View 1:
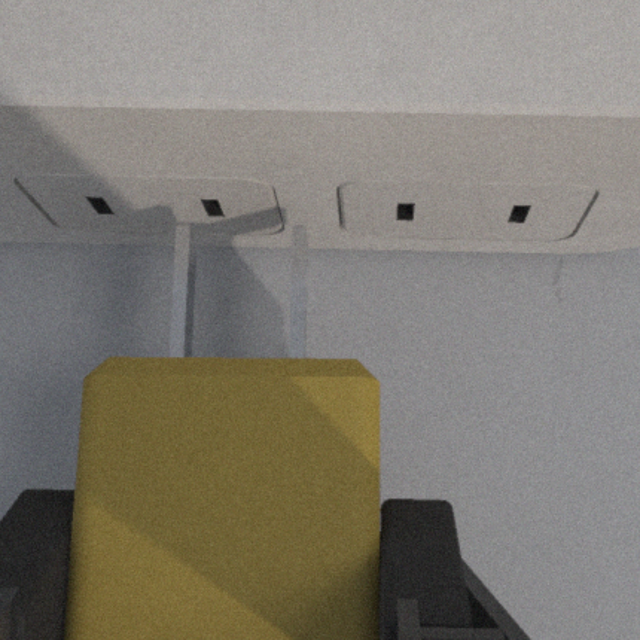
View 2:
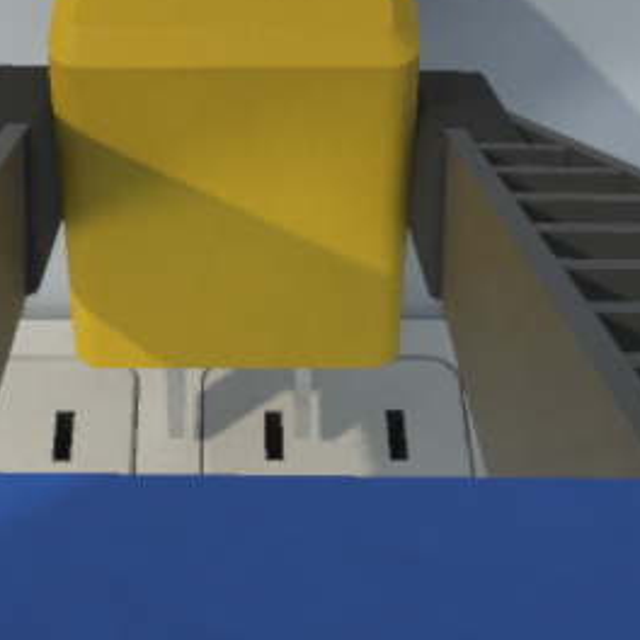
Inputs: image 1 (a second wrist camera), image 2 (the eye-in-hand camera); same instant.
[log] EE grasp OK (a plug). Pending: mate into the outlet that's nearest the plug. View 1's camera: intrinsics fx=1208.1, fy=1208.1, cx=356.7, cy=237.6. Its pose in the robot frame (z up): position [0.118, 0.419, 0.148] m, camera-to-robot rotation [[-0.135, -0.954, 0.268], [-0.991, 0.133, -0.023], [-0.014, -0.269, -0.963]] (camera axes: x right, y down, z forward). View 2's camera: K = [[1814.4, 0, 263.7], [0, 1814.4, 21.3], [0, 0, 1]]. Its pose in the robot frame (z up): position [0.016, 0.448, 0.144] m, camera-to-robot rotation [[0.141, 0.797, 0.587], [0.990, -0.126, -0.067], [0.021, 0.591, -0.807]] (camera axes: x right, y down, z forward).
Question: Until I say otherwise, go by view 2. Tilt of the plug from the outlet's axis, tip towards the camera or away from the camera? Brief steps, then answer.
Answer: If it were straight, the plug would be seen about 42° from end-on
It's seen about 40° from end-on
Its tail end leans 42 - 40 = 2° towards the camera, so its tip points away from the camera
Answer: away
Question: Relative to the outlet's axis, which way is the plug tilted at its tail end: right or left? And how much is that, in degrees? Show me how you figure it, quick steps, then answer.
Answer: Tip at (239, 416)
50 mm back along its center line: (235, 31)
If it were straight, that would be at (245, 21)
The difference has a component of 9.7 px left
At about 11.66 px/mm, that's 9.7 / 11.66 = 0.8 mm
Its tail end leans asin(0.8 / 50) = 1° that way, so its tip points right
Answer: 1° left
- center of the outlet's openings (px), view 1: (156, 207)
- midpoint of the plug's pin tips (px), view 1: (243, 231)
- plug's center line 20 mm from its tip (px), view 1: (237, 409)
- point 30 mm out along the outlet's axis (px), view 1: (136, 478)
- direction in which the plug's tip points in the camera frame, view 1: [0.01, -0.96, 0.29]
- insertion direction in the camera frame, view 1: [0.03, -0.96, 0.27]
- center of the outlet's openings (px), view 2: (335, 435)
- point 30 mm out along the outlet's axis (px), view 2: (349, 219)
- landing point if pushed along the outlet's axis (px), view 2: (239, 433)
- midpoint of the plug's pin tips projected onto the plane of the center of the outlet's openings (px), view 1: (245, 209)
